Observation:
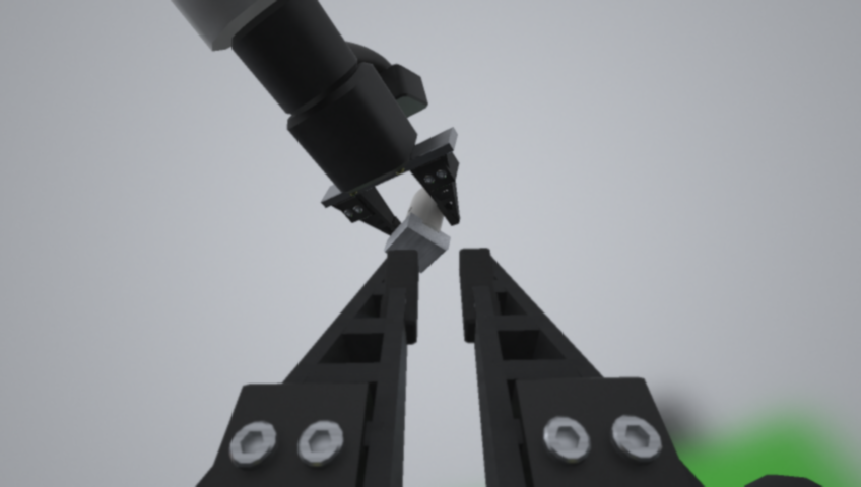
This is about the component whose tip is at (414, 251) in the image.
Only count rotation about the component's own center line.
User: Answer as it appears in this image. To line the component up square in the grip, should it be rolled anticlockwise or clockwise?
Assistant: Clockwise

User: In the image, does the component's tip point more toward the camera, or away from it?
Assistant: Toward
